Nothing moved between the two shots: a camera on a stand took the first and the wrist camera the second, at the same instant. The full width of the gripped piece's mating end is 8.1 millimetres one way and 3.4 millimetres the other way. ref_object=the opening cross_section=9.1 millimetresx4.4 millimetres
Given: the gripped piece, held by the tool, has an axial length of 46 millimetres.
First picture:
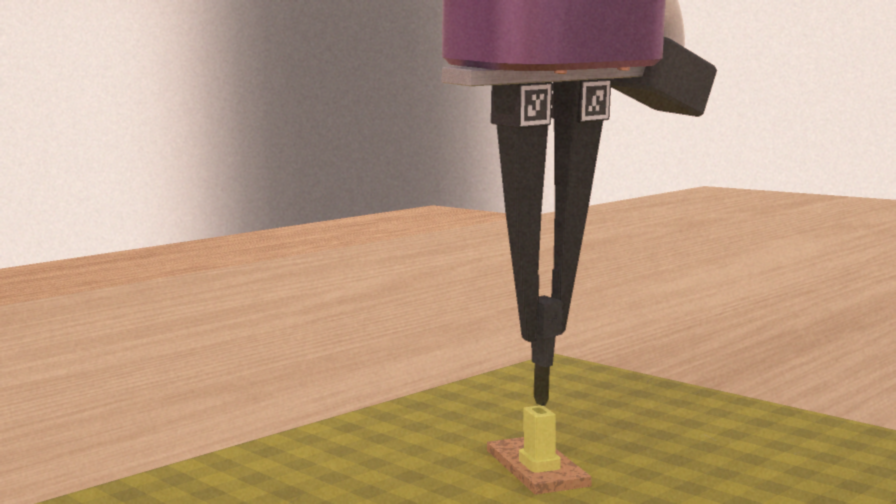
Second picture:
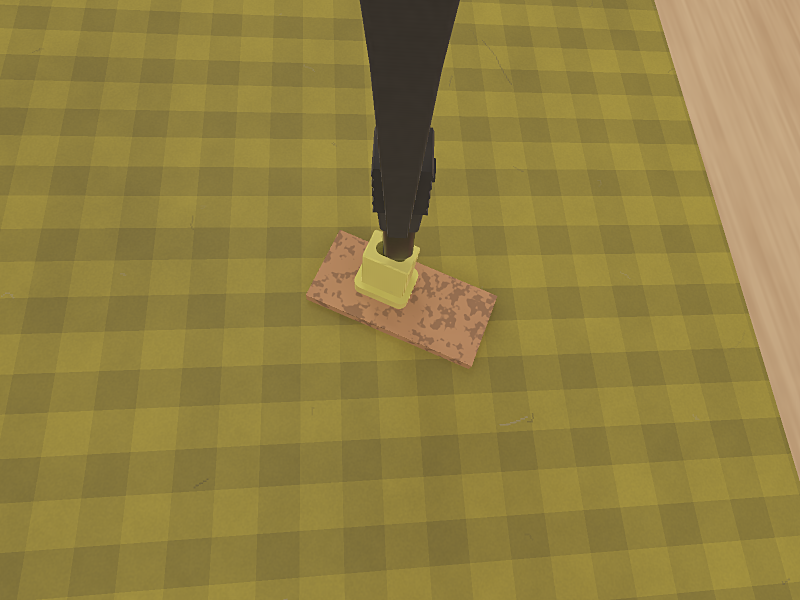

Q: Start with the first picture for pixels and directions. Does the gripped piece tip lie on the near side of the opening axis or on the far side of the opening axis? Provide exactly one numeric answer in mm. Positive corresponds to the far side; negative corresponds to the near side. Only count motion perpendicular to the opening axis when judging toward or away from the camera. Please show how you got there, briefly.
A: The first picture: lower end at x=540, y=404, opening at x=539, y=410
The second picture: lower end at x=397, y=256, opening at x=391, y=251
Let g be the gap along the axis, d the offset away from the first picture's camera, and s the offset to the right in the first picture
s ≈ 0.6 mm
In the first picture it looks 2.7 mm out along the axis: 0.95 g + 0.3 d = 2.7
In the second picture it looks 1.8 mm across the axis (right is positive): 0.81 d - 0.58 s = 1.8
Solving: g = 2.0 mm, d = 2.7 mm
Answer: +2.7
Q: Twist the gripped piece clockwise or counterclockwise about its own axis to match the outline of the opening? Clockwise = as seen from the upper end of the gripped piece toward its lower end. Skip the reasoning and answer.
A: clockwise
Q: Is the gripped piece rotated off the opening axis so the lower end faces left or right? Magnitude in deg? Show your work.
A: Lower end at x=540, y=404
30 mm back along its center line: x=543, y=336
If it were straight, that would be at x=540, y=335
The difference has a component of 2.6 px right
At about 2.39 px/mm, that's 2.6 / 2.39 = 1.1 mm
Its upper end leans asin(1.1 / 30) = 2° that way, so its lower end points left
Answer: 2° left
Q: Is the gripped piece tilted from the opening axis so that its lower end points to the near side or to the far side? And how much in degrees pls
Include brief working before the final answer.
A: If it were straight, the gripped piece would be seen about 73° from end-on
It's seen about 69° from end-on
Its upper end leans 73 - 69 = 4° to the near side, so its lower end points to the far side
Answer: 4° to the far side
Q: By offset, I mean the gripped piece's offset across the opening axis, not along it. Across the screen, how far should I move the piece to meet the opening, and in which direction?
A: 0.6 mm to the left
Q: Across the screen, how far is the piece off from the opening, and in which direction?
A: 0.6 mm to the right
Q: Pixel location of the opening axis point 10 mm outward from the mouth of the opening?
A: x=539, y=387
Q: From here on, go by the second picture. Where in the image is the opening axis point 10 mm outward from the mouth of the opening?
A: x=395, y=235
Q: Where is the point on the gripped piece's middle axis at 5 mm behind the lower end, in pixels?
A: x=398, y=248
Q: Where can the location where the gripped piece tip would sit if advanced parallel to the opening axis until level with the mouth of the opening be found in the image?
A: x=397, y=259
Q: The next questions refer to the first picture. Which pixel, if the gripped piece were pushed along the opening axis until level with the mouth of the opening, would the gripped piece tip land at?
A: x=540, y=408
